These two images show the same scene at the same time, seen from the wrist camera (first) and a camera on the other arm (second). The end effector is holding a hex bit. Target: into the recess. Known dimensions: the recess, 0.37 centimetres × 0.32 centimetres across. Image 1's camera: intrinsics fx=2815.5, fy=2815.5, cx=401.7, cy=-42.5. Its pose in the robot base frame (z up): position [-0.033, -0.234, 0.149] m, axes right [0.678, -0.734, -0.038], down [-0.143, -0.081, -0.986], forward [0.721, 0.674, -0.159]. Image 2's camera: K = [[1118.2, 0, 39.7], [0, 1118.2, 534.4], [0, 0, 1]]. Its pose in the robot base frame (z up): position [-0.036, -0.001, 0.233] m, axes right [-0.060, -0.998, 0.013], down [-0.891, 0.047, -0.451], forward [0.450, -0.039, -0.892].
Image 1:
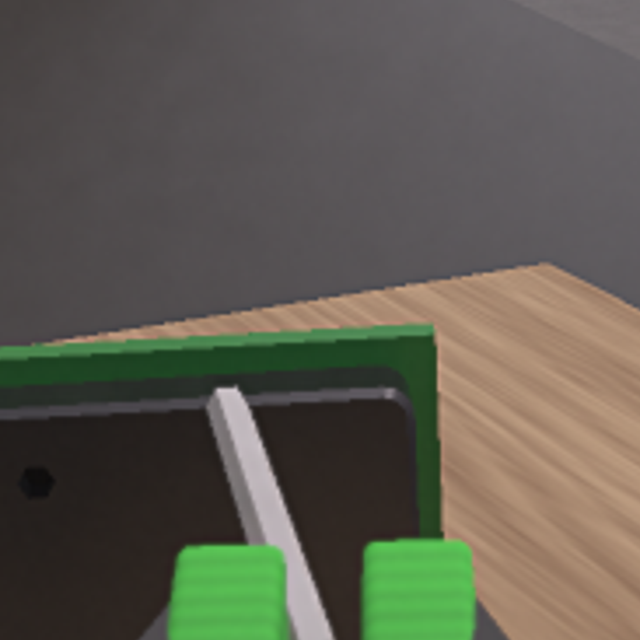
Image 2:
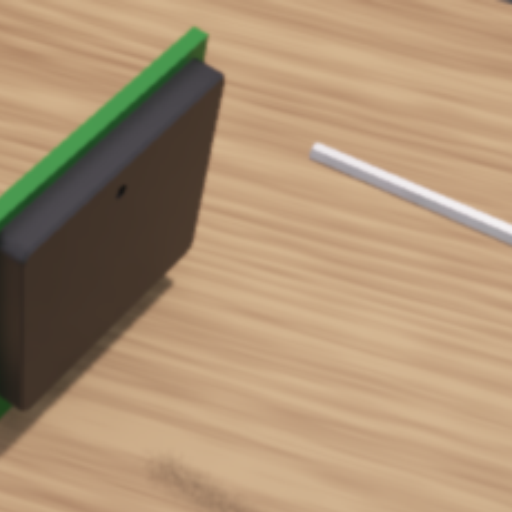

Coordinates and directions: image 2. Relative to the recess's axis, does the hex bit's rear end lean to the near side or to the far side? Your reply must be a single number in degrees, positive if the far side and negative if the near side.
0
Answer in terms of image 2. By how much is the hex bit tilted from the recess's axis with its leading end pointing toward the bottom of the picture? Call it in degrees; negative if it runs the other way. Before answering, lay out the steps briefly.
Leading end at (312, 151)
30 mm back along its center line: (457, 213)
If it were straight, that would be at (447, 229)
The difference has a component of 18.3 px toward the top of the picture
At about 5.88 px/mm, that's 18.3 / 5.88 = 3.1 mm
Its rear end leans asin(3.1 / 30) = 6° that way, so its leading end points toward the bottom of the picture
Answer: +6
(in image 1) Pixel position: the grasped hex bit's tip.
(226, 404)
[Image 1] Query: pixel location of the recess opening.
(36, 483)
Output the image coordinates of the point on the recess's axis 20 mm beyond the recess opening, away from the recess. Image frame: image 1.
(23, 559)
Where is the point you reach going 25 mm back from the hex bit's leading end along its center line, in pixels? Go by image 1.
(253, 483)
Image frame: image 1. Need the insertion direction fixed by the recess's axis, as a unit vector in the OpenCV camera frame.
[-0.07, -0.16, 0.99]
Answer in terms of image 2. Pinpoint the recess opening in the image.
(121, 191)
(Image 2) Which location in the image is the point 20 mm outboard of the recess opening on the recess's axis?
(199, 240)
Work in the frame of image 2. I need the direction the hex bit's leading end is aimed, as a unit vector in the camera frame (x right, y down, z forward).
[-0.81, -0.49, 0.31]
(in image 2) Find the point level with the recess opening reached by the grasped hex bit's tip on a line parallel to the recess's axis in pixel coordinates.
(185, 78)
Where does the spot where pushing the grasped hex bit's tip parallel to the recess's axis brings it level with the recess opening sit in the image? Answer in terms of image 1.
(224, 304)
